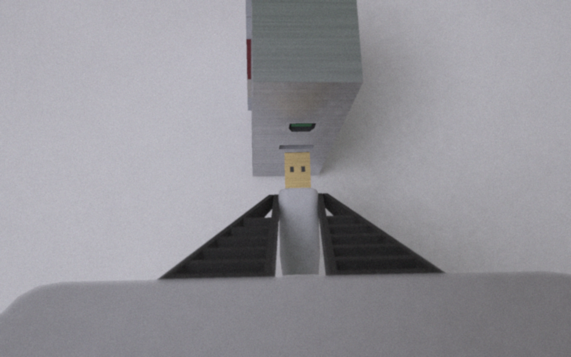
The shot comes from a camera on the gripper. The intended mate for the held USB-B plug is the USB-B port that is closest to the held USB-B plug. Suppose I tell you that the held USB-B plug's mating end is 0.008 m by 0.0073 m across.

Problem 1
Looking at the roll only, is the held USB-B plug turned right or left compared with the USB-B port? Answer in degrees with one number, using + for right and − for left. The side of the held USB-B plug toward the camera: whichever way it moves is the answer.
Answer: -6

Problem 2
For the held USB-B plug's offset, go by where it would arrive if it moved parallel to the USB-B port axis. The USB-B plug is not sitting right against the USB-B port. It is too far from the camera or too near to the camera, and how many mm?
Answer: Too far from the camera, by 5.0 mm.

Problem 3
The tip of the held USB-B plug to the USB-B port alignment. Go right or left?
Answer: right

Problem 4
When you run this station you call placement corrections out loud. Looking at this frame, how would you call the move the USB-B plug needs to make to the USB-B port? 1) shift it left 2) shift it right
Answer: 2

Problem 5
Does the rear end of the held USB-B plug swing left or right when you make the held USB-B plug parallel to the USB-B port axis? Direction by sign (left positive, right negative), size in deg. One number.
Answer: -1
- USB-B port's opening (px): (301, 127)
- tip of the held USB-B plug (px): (297, 155)
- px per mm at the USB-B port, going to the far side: 1.1
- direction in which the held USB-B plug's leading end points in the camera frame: [-0.02, -0.96, 0.27]
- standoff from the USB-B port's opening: 7.6 mm
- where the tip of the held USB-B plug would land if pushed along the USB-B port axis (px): (296, 133)
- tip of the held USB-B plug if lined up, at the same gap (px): (302, 150)
